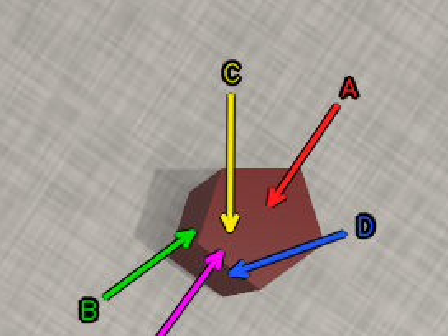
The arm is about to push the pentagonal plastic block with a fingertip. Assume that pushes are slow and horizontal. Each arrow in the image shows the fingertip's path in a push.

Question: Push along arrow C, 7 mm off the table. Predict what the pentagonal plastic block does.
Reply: It slides along with almost no turn.
